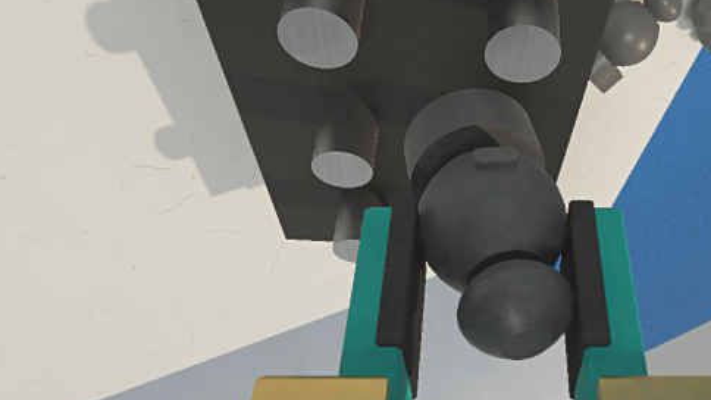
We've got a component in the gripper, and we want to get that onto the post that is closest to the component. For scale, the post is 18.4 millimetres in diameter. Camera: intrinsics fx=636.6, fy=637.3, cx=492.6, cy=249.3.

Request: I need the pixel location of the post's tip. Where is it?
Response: x=522, y=55

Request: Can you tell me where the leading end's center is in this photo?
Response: x=468, y=142

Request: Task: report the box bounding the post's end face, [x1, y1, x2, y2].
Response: [484, 24, 560, 82]

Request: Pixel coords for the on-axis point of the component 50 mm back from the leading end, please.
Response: x=520, y=324

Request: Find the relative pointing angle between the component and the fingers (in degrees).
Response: 12°

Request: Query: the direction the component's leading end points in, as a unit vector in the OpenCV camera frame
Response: [-0.20, -0.74, 0.64]

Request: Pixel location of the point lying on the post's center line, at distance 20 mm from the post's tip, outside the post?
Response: x=524, y=119

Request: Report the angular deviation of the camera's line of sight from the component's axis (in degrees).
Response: 41°

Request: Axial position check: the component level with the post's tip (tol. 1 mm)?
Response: No

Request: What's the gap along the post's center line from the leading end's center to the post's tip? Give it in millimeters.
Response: 25.0 mm

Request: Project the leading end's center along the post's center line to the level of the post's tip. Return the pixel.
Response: x=471, y=62

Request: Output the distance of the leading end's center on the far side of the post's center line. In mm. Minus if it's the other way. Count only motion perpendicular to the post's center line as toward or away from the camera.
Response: 2.2

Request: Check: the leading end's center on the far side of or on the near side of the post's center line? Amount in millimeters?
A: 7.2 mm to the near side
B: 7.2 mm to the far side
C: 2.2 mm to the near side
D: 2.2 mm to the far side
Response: D

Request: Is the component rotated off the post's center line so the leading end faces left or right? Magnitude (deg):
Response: Left, 12°

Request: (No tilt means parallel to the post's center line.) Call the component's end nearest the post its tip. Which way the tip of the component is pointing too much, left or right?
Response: It points too much to the left.

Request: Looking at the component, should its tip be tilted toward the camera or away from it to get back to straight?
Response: toward

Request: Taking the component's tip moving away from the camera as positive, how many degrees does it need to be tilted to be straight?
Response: -11°

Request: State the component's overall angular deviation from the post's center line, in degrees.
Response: 17°
